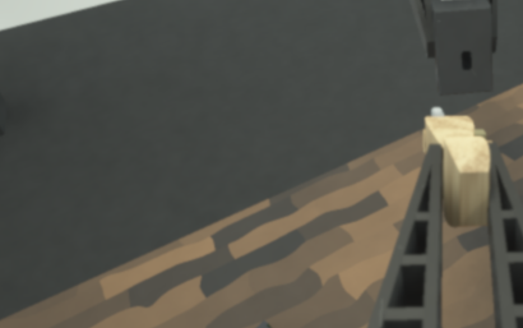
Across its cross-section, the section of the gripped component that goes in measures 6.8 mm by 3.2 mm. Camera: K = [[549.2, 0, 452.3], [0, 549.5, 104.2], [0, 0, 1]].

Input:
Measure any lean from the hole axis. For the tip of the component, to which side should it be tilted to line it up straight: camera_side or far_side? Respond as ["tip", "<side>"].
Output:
["tip", "camera_side"]
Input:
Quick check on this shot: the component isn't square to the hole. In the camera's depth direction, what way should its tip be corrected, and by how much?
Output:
Toward the camera, 7°
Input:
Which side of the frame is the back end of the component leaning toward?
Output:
Right
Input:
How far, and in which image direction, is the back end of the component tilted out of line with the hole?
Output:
5° to the right
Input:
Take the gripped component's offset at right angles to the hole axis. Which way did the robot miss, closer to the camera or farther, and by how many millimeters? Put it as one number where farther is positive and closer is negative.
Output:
+7 mm
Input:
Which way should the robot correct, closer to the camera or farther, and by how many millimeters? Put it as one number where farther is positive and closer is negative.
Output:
-7 mm
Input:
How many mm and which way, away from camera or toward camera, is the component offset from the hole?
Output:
7 mm away from the camera.
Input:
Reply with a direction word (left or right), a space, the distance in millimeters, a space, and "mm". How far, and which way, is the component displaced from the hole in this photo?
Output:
left 15 mm
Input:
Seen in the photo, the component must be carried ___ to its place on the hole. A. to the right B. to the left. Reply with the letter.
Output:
A
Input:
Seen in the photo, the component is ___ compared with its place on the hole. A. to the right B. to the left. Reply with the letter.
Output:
B
